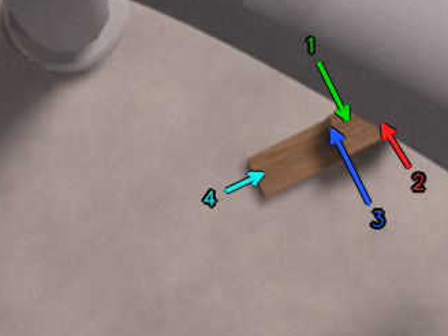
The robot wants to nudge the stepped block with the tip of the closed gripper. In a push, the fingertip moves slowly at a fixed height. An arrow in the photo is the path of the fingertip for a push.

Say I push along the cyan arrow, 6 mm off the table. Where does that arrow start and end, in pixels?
From (227, 190) to (261, 174)

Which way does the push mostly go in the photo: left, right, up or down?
right

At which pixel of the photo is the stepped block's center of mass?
(346, 132)

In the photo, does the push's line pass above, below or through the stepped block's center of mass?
Through it

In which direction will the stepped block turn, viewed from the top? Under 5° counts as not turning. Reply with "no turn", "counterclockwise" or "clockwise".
no turn
